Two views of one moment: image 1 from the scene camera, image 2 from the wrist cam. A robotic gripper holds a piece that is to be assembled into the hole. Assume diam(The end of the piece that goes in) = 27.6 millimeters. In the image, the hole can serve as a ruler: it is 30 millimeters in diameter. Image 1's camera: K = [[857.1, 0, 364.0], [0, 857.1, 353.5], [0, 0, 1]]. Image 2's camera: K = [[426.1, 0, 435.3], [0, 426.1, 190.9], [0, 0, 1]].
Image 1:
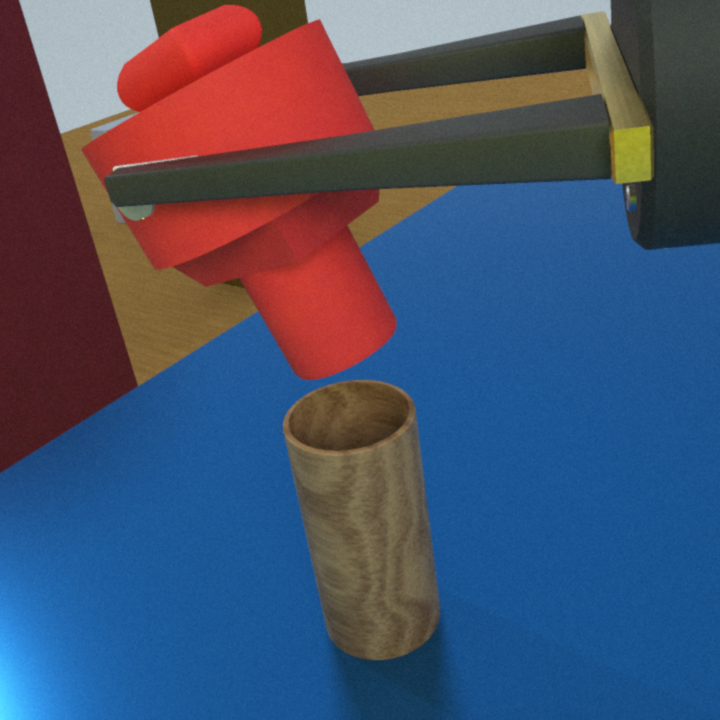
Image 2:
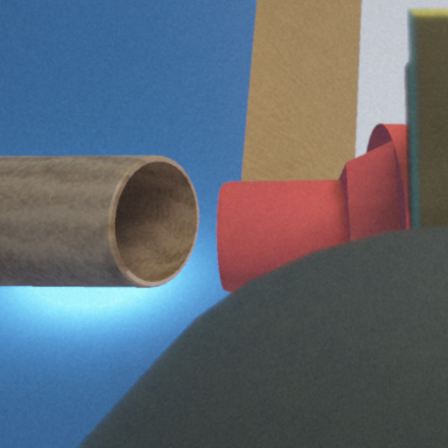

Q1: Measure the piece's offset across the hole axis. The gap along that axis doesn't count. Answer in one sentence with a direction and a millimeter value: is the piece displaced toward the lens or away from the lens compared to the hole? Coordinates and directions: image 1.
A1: It is displaced 3.1 mm away from the lens.
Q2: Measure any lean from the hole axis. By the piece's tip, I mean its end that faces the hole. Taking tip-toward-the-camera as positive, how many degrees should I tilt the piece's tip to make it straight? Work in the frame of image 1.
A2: -10.6 degrees
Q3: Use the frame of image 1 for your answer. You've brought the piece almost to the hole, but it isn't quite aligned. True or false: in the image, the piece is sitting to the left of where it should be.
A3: False
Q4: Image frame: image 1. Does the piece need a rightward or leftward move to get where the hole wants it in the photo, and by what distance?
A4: Leftward, 2.3 mm
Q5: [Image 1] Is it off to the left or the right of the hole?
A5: right
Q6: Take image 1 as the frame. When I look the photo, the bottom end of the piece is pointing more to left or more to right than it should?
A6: right
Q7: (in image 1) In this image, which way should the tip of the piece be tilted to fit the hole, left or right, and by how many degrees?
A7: Left, 18.6 degrees
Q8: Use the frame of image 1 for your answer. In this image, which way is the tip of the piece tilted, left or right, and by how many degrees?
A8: Right, 18.6 degrees
